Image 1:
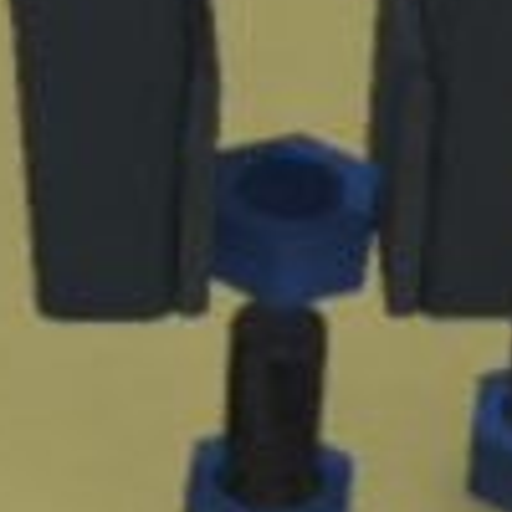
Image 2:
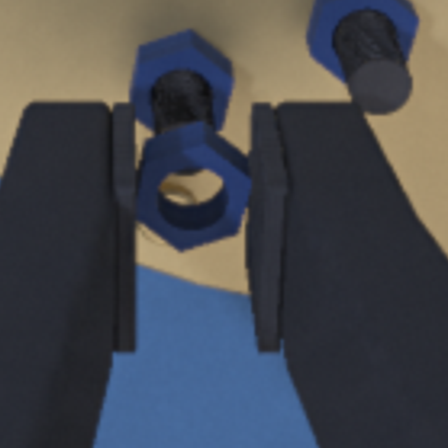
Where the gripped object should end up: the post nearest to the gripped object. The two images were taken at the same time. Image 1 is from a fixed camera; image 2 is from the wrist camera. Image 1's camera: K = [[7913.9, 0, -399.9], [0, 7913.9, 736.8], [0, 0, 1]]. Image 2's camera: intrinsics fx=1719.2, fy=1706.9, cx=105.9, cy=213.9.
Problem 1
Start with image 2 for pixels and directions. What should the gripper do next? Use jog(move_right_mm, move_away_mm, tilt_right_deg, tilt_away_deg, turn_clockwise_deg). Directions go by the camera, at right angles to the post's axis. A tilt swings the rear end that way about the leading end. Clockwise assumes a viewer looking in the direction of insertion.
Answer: jog(-0.2, 0.0, 0, 0, 0)
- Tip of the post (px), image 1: (279, 323)
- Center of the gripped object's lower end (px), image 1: (286, 257)
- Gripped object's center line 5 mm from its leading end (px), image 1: (290, 188)
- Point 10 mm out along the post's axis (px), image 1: (287, 186)
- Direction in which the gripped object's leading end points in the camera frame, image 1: [0.00, 0.76, 0.65]
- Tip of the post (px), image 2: (186, 150)
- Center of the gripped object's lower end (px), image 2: (190, 173)
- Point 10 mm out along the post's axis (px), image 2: (190, 200)
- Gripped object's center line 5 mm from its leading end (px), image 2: (192, 199)
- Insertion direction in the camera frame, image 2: [0.00, -0.48, 0.88]
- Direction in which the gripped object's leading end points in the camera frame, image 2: [0.00, -0.48, 0.88]
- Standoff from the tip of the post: 4.8 mm
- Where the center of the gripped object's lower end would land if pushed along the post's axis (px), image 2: (187, 149)
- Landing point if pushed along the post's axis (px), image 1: (281, 322)
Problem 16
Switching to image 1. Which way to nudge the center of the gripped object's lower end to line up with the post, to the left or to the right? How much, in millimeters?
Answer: 0.2 mm left
